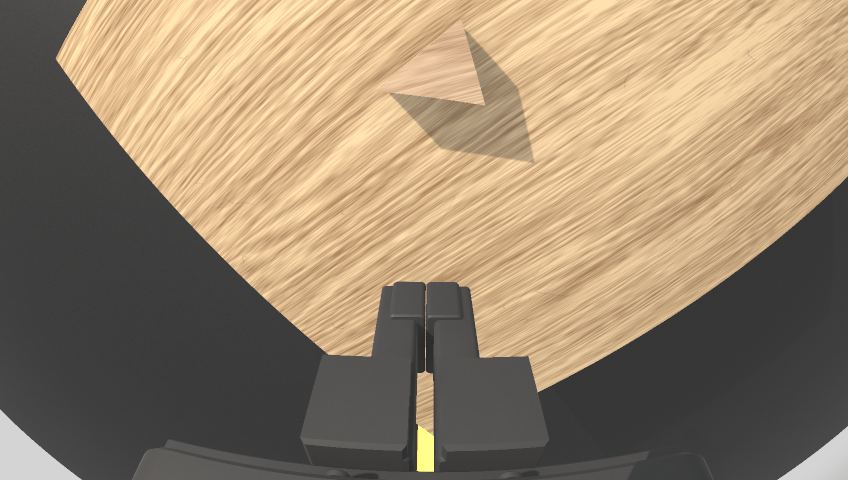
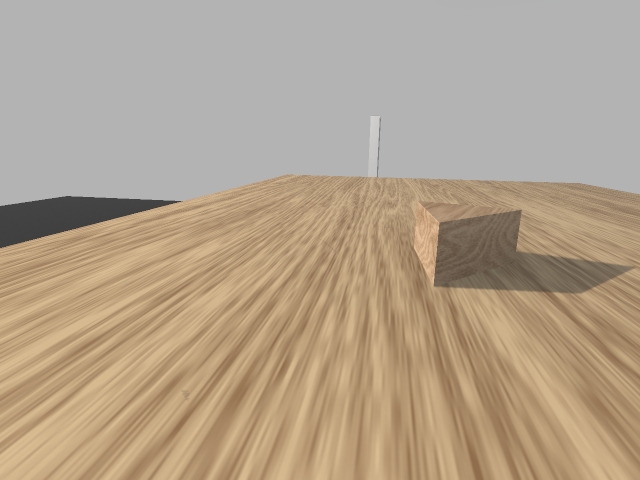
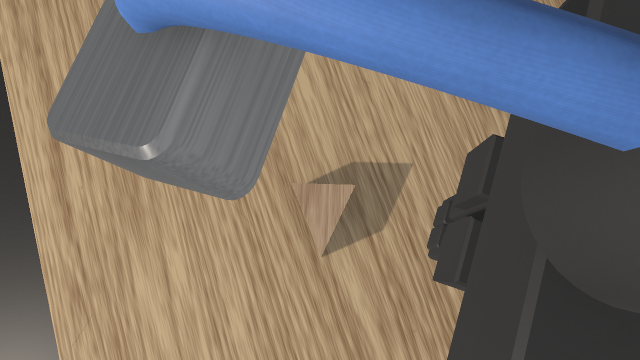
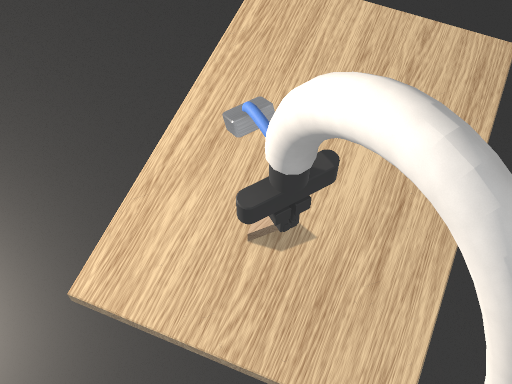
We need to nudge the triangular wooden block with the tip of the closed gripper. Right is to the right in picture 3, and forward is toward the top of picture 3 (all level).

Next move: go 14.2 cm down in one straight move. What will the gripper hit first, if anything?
The table
